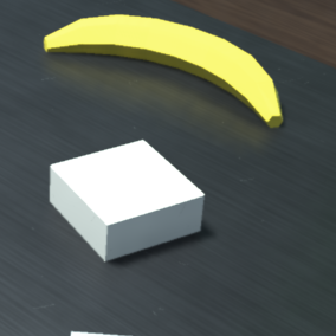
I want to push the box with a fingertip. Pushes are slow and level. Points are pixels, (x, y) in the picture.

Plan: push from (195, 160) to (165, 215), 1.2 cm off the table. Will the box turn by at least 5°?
Yes
